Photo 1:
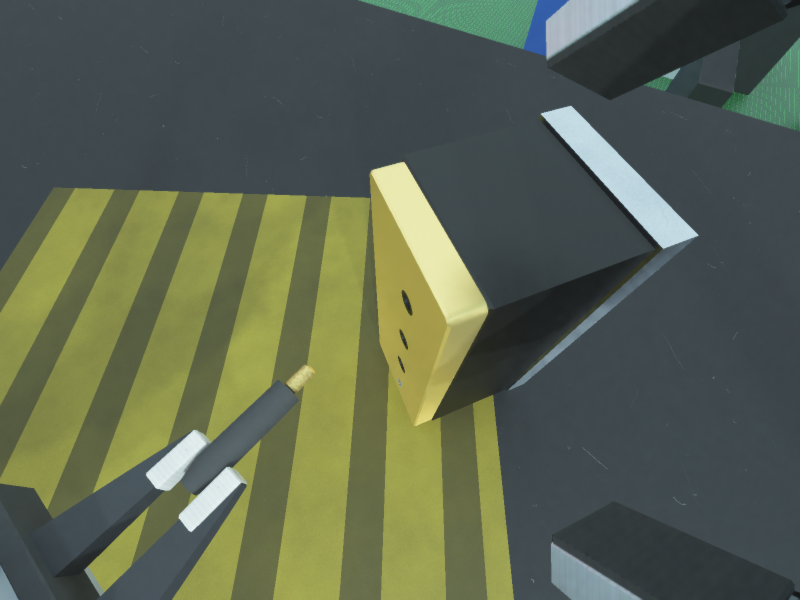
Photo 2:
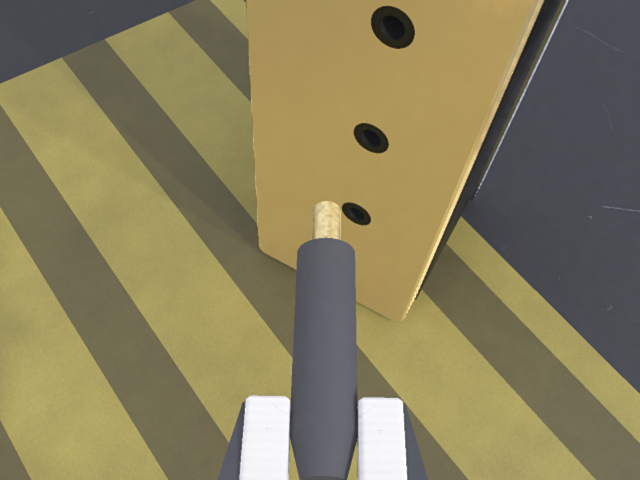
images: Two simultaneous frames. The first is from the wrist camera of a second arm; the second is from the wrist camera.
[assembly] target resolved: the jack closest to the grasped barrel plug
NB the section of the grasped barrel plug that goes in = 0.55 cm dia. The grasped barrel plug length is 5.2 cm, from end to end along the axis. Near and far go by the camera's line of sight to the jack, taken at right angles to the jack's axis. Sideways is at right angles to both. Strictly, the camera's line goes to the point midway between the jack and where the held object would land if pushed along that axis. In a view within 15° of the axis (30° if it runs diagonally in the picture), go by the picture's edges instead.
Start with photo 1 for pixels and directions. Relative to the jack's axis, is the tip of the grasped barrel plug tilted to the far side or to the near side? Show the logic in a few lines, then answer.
If it were straight, the grasped barrel plug would be seen about 95° from end-on
It's seen about 81° from end-on
Its tail end leans 95 - 81 = 14° to the near side, so its tip points to the far side
So: far side
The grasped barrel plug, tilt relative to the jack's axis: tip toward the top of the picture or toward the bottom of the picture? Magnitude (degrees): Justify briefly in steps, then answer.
Tip at (311, 368)
50 mm back along its center line: (193, 482)
If it were straight, that would be at (170, 419)
The difference has a component of 62.6 px toward the bottom of the picture
At about 3.05 px/mm, that's 62.6 / 3.05 = 20.5 mm
Its tail end leans asin(20.5 / 50) = 24° that way, so its tip points toward the top of the picture
So: 24° up
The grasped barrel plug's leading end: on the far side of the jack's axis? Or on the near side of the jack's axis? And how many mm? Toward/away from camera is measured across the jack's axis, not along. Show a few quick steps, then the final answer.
Photo 1: tip at (311, 368), jack at (407, 302)
Photo 2: tip at (326, 206), jack at (392, 27)
Let g be the gap along the axis, d the offset away from photo 1's camera, and s the offset downward in photo 1
s ≈ 10.9 mm
In photo 1 it looks 41.9 mm out along the axis: 0.98 g + 0.22 d - 0.01 s = 41.9
In photo 2 it looks 33.4 mm out along the axis: 0.68 g + 0.73 d + 0.03 s = 33.4
Solving: g = 41.3 mm, d = 6.8 mm
So: 6.8 mm to the far side
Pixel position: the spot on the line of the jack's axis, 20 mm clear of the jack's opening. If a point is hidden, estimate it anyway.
(357, 320)
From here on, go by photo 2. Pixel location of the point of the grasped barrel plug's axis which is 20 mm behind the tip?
(325, 296)
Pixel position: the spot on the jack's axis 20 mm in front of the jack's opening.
(349, 85)
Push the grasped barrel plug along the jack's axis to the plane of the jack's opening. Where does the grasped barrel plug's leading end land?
(415, 76)
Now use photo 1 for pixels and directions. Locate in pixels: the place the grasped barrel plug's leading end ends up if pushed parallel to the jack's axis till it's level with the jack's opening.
(413, 330)
